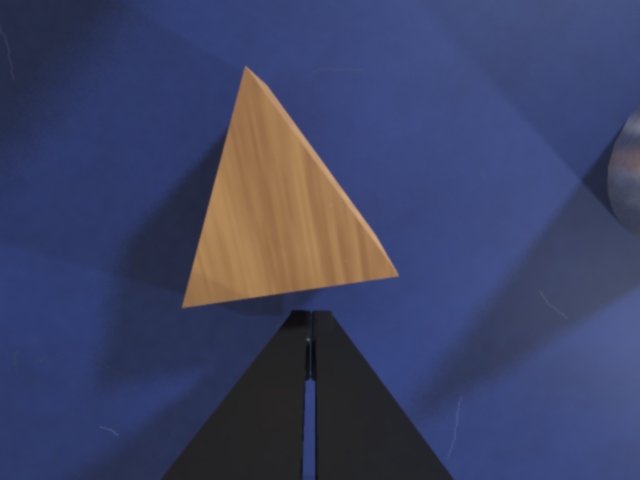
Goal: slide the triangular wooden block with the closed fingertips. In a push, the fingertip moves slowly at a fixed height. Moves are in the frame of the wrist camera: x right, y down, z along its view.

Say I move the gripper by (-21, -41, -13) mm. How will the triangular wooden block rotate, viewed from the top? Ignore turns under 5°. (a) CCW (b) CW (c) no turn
b
